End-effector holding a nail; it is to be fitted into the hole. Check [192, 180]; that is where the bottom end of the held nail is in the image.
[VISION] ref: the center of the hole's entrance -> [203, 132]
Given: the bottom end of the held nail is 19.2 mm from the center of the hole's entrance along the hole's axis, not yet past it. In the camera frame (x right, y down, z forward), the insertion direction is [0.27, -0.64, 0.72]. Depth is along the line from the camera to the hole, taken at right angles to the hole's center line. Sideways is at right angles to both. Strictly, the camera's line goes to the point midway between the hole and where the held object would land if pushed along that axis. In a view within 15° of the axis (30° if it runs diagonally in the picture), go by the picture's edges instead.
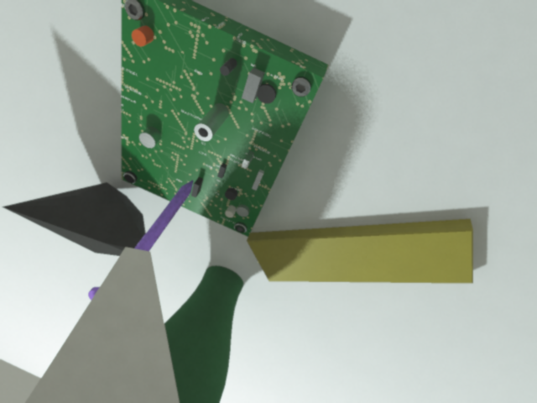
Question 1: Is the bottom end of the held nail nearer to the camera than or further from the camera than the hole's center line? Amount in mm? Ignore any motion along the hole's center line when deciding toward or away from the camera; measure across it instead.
Further, 1.8 mm

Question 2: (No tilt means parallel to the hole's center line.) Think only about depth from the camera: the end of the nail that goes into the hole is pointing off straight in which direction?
Away from the camera

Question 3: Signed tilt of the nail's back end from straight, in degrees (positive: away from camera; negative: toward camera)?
-3°

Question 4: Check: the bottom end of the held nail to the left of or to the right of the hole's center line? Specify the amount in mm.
Right, 6.9 mm

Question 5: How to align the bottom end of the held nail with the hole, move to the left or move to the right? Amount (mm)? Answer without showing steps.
Left, 6.9 mm
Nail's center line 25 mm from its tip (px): [152, 235]
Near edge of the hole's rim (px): [205, 129]
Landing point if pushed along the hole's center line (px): [216, 148]
